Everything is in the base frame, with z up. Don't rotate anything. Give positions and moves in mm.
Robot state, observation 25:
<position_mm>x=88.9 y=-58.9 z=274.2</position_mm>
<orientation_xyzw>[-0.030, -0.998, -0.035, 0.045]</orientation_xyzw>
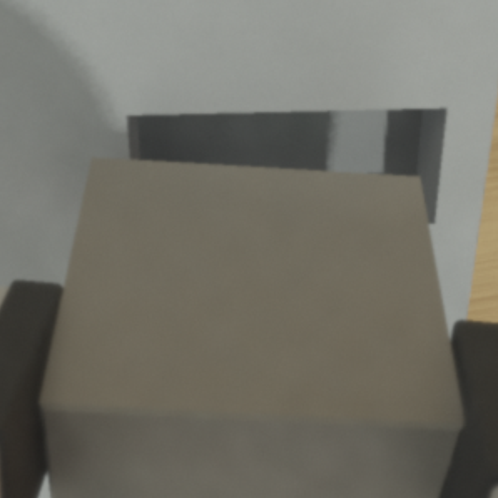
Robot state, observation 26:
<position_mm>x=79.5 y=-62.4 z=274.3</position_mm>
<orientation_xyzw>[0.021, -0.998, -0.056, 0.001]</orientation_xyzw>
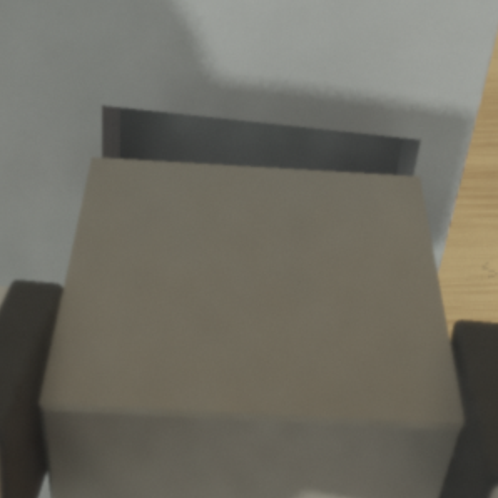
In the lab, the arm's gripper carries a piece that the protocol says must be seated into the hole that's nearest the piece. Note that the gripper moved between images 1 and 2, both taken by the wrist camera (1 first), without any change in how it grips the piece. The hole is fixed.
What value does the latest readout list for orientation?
[0.021, -0.998, -0.056, 0.001]
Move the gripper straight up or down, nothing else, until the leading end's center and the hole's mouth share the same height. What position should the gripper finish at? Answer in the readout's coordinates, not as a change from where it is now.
x=79.5 y=-62.4 z=265.7
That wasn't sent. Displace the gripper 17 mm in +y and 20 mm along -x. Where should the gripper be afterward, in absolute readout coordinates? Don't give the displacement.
x=59.5 y=-45.4 z=274.3
